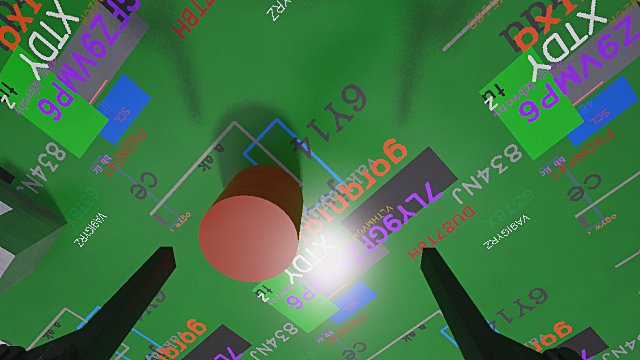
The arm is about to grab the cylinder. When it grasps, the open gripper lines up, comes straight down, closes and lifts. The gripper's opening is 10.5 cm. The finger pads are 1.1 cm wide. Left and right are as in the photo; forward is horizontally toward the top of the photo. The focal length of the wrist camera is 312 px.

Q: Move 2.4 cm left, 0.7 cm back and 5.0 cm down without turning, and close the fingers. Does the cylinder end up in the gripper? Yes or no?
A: Yes

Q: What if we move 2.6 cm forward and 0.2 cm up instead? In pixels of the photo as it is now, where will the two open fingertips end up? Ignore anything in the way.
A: (161, 203) and (430, 204)

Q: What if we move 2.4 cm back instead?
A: (183, 302) and (415, 303)

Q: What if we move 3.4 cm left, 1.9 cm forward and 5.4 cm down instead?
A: (152, 173) and (337, 174)

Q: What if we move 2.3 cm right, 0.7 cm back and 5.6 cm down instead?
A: (256, 213) and (431, 213)
